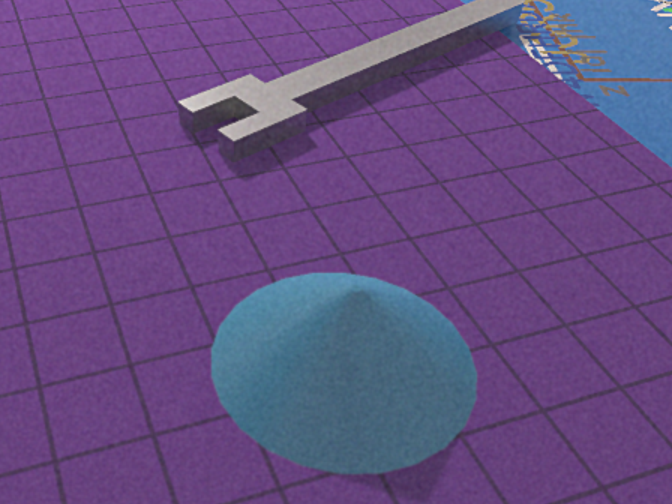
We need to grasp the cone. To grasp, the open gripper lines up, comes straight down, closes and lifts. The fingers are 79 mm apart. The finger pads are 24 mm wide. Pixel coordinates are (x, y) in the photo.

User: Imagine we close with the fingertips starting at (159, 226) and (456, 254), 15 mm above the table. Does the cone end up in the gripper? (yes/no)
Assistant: no
